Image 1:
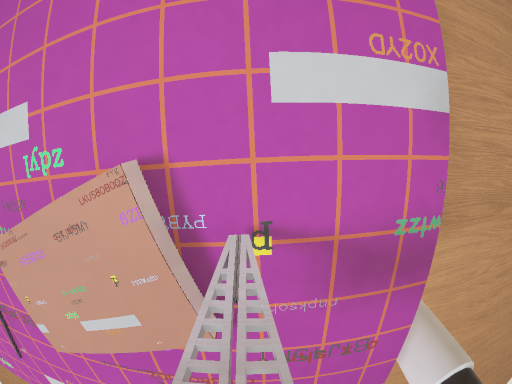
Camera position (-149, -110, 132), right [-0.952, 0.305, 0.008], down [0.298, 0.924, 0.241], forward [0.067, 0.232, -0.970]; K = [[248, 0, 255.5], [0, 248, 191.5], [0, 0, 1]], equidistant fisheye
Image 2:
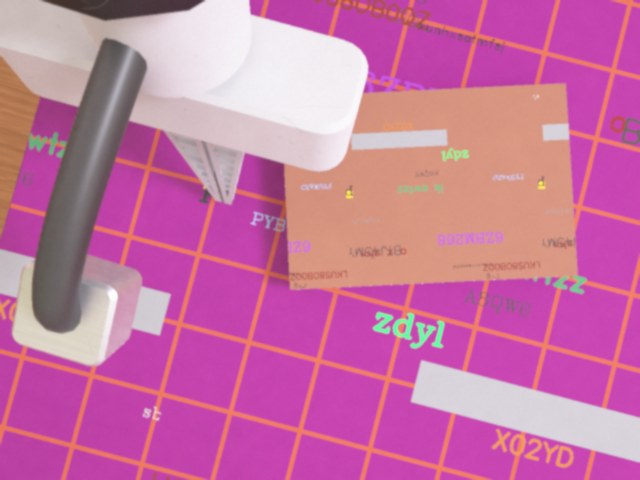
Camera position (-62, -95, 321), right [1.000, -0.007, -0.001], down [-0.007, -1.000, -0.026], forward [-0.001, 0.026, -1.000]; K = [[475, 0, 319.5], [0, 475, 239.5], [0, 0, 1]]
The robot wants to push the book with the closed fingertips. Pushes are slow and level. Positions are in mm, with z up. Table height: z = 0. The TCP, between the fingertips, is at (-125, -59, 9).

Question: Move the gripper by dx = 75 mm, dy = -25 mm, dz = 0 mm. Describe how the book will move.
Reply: It slides, and turns counterclockwise by about 10° (seen from above).
